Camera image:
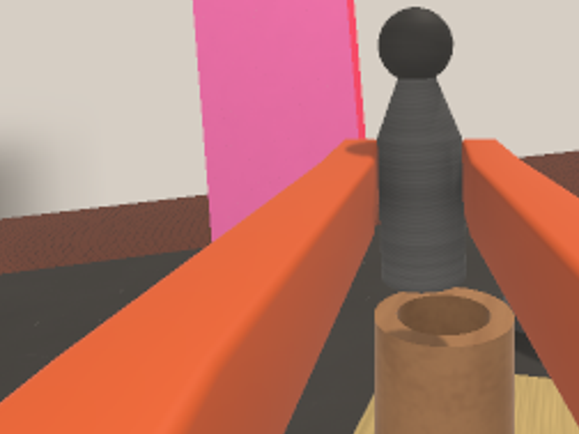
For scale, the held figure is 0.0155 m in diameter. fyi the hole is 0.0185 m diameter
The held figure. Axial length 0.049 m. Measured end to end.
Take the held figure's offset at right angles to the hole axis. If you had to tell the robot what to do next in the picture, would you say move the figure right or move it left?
I'd say move it right.

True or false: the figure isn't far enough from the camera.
True

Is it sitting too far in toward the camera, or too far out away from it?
Too far in toward the camera

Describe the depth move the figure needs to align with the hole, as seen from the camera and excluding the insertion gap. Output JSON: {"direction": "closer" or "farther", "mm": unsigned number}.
{"direction": "farther", "mm": 11.0}

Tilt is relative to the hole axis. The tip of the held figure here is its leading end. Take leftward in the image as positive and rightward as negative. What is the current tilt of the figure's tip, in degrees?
-2°
